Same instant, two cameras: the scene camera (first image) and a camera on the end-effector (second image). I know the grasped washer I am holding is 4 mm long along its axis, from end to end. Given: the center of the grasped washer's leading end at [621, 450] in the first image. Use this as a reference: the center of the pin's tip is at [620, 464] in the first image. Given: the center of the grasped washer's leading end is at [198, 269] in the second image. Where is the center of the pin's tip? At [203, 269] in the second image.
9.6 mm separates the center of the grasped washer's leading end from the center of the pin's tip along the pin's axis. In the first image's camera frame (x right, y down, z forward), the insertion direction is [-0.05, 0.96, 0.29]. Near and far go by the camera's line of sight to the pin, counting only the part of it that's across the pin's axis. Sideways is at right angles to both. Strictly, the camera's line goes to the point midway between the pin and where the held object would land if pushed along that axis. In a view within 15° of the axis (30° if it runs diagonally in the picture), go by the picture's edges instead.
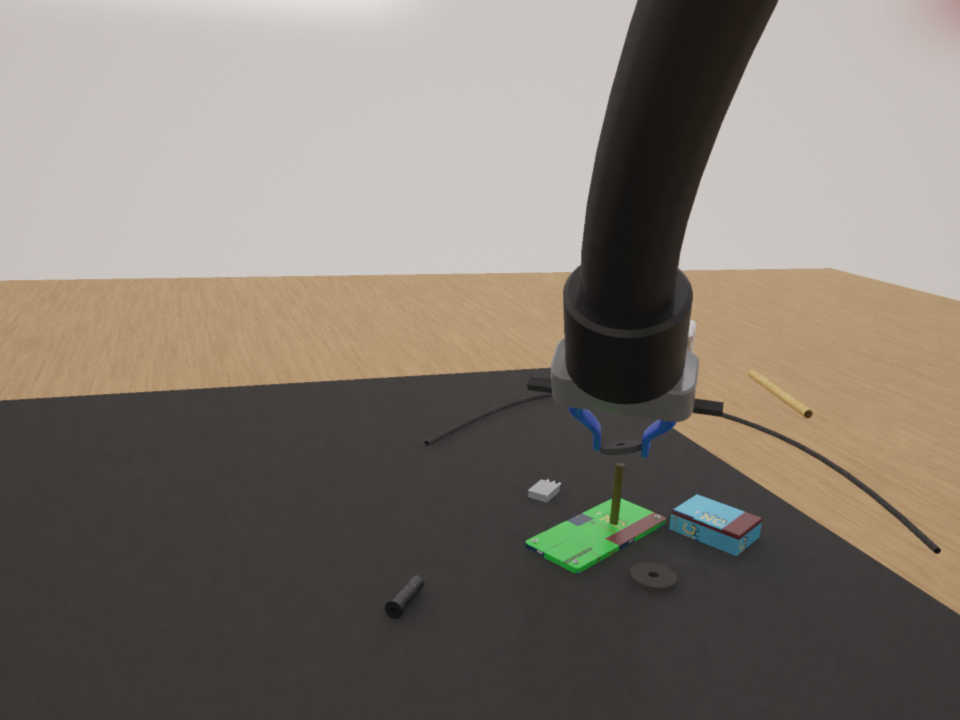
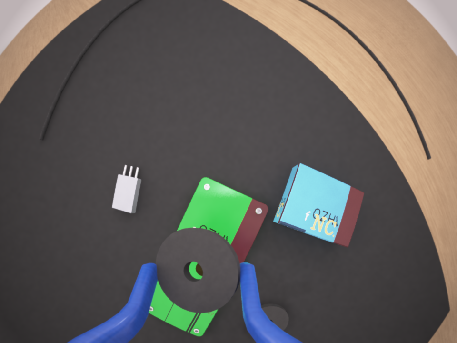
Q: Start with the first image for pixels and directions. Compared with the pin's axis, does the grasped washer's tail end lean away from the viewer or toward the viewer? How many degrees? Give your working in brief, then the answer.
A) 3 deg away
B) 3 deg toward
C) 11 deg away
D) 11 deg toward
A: If it were straight, the grasped washer would be seen about 68° from end-on
It's seen about 79° from end-on
Its tail end leans 79 - 68 = 11° away from the viewer, so its leading end points toward the viewer
=> C
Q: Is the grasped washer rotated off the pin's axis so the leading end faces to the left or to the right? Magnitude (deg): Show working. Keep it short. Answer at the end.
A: Leading end at [621, 450]
10 mm back along its center line: [619, 436]
If it were straight, that would be at [622, 437]
The difference has a component of 3.2 px to the left
At about 1.45 px/mm, that's 3.2 / 1.45 = 2.2 mm
Its tail end leans asin(2.2 / 10) = 13° that way, so its leading end points to the right
=> right, 13 deg
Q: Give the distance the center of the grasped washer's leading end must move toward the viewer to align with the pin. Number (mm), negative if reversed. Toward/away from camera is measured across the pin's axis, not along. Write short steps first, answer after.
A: The first image: leading end at [621, 450], pin at [620, 464]
The second image: leading end at [198, 269], pin at [203, 269]
Let g be the gap along the axis, d the offset away from the first image's camera, and s the offset to the right in the first image
s ≈ -0.2 mm
In the first image it looks 10.0 mm out along the axis: 0.92 g + 0.39 d = 10.0
In the second image it looks 1.0 mm out along the axis: 0.35 g - 0.82 d - 0.46 s = 1.0
Solving: g = 9.6 mm, d = 3.0 mm
=> +3.0
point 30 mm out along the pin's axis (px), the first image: [624, 424]
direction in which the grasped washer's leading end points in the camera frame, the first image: [0.13, 0.99, 0.07]
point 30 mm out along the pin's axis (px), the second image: [188, 305]
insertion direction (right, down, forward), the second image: [0.00, 0.17, 0.99]
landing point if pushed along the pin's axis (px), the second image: [202, 262]
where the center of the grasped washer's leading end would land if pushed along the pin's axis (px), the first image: [620, 462]
